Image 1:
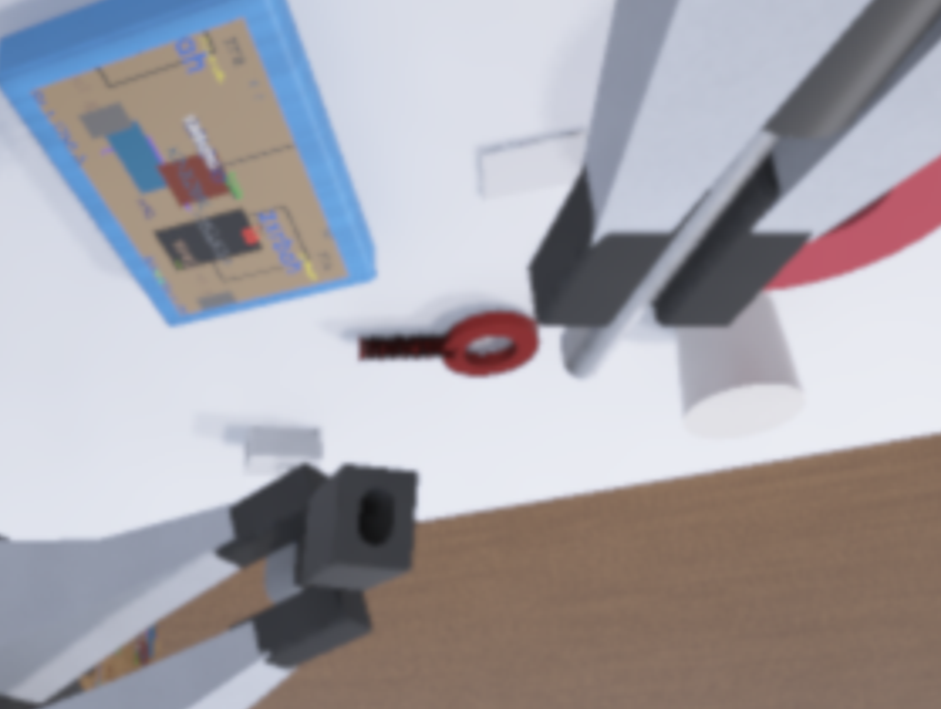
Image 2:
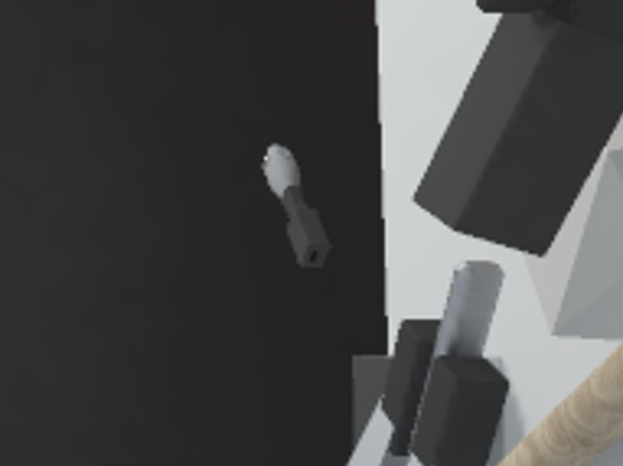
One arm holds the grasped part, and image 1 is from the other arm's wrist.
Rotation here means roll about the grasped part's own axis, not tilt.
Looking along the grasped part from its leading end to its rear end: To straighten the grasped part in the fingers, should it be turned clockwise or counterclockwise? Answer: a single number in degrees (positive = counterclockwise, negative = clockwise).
15
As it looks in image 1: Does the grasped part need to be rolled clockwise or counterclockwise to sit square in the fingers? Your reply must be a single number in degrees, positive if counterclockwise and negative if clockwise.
15
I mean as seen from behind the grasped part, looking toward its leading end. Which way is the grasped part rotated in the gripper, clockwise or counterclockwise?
Counterclockwise
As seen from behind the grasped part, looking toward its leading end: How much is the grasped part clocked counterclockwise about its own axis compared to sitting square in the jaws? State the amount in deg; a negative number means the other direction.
15
